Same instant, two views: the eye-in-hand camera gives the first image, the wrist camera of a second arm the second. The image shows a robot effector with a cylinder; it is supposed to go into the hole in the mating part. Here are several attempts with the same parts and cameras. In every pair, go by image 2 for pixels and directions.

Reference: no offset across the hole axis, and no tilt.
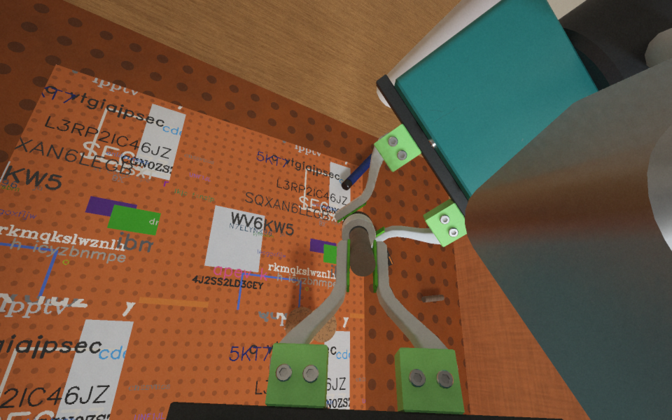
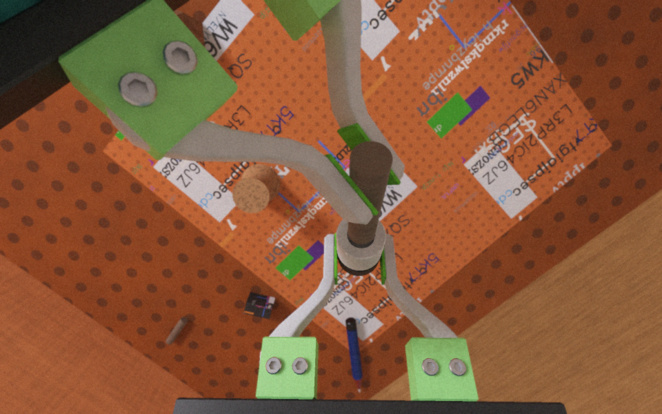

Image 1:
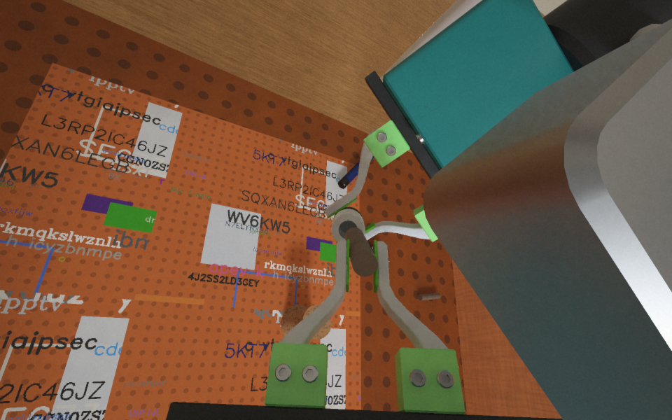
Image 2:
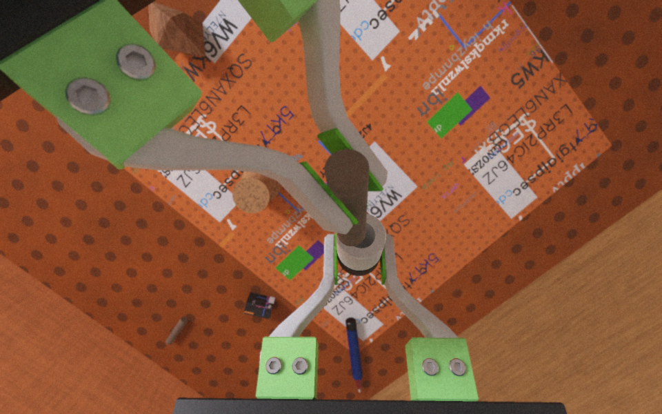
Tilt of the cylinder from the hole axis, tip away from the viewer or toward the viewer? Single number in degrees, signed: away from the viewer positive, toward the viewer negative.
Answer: +4
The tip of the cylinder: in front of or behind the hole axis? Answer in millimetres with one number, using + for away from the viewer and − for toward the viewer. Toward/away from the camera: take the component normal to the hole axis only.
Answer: -1.6
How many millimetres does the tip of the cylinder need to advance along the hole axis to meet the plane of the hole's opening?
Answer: 5.0 mm

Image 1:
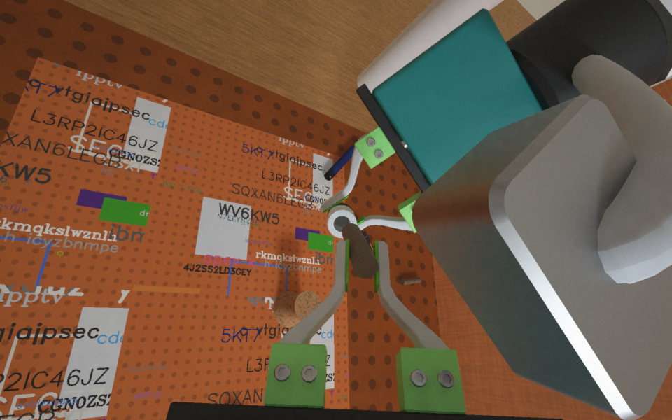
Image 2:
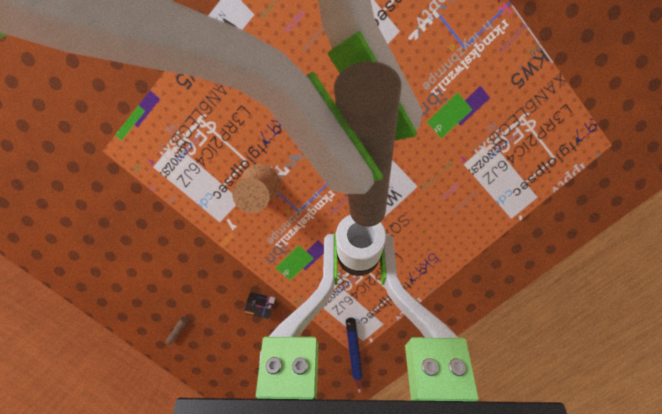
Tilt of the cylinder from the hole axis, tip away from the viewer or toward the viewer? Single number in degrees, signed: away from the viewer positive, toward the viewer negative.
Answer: +2
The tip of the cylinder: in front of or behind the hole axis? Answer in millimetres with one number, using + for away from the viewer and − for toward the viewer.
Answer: -4.0
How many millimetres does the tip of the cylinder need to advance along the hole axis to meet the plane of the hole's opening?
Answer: 27.4 mm
